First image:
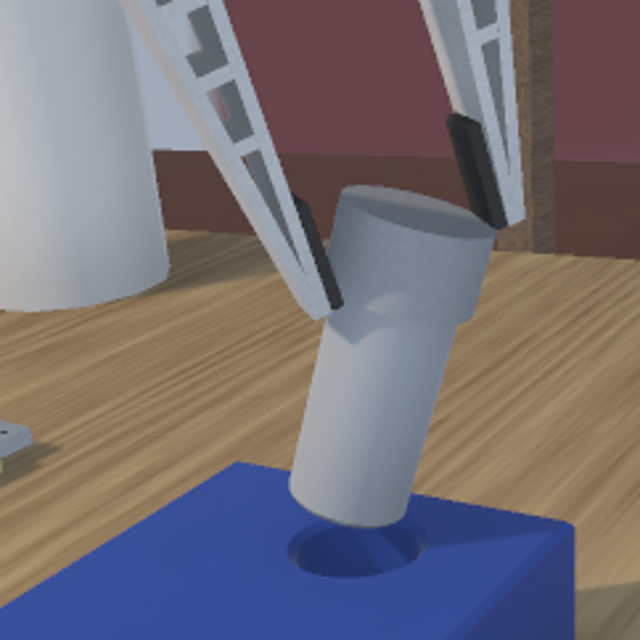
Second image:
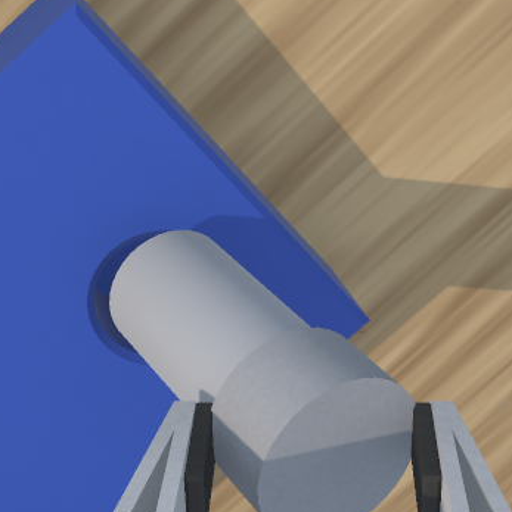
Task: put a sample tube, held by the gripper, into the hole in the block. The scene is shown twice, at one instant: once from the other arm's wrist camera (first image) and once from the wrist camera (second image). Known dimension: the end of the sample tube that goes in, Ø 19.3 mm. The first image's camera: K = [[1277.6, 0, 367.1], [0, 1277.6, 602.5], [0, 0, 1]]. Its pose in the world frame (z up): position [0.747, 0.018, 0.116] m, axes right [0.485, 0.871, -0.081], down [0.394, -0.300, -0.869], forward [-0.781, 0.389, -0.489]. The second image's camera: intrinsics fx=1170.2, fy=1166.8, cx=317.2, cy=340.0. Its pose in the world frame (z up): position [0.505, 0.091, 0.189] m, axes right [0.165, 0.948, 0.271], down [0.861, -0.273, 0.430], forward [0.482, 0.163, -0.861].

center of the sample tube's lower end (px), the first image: (346, 501)
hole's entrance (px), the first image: (357, 543)
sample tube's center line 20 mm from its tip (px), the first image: (374, 387)
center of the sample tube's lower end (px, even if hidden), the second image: (166, 286)
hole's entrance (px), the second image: (162, 299)
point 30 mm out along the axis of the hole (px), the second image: (197, 390)
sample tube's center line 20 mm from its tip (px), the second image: (231, 351)
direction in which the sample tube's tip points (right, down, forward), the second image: [-0.53, -0.48, 0.70]
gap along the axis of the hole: 5.5 mm
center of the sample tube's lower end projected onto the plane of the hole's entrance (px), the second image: (161, 272)
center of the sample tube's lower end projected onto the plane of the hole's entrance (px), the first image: (349, 532)

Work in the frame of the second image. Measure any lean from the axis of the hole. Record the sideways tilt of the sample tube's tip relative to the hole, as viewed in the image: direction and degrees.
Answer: Left, 14°

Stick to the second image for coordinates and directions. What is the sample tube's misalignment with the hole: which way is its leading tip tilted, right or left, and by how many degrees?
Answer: Left, 14 degrees

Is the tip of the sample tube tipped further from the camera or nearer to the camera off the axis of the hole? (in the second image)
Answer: nearer

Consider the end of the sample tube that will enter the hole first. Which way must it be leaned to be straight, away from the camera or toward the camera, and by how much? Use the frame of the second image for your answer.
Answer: Away from the camera, 11°

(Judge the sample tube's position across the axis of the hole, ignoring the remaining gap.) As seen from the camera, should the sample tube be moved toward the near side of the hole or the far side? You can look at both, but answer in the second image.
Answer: far

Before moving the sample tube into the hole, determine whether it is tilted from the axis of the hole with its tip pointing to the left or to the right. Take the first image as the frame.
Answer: left

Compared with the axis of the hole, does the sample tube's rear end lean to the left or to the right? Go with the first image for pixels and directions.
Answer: right

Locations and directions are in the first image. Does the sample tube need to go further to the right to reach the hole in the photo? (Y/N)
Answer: Y
